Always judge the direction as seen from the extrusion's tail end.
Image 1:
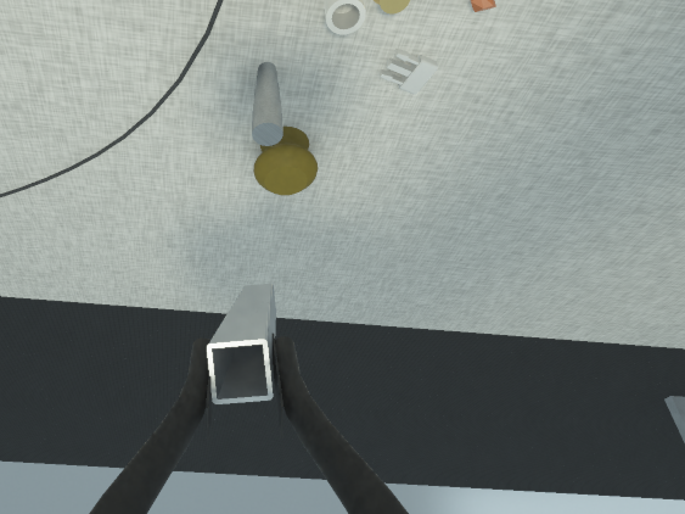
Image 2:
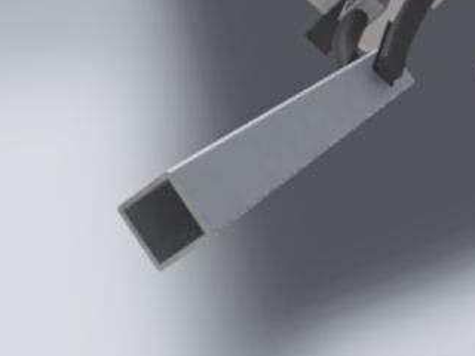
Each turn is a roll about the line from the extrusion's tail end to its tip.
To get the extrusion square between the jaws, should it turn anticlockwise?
no
